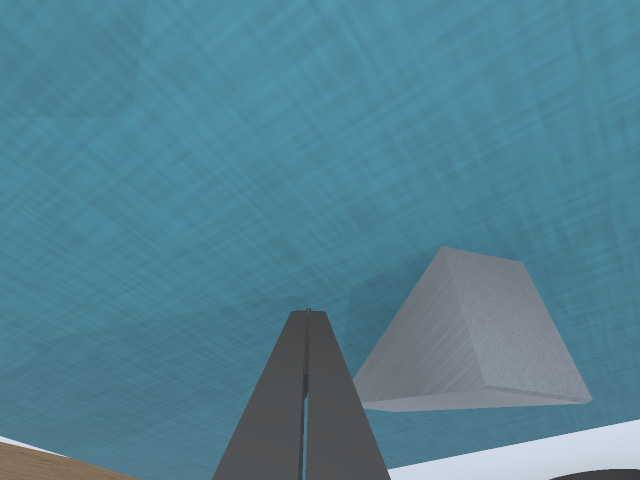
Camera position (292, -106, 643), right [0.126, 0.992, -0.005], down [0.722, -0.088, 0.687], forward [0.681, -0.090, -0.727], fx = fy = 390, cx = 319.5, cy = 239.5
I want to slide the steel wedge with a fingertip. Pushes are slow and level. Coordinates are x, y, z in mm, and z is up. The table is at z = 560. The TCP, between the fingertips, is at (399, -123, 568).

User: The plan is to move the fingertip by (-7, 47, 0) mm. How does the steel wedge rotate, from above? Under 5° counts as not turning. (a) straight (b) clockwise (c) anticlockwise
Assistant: b

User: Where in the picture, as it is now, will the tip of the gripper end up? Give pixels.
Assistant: (458, 296)
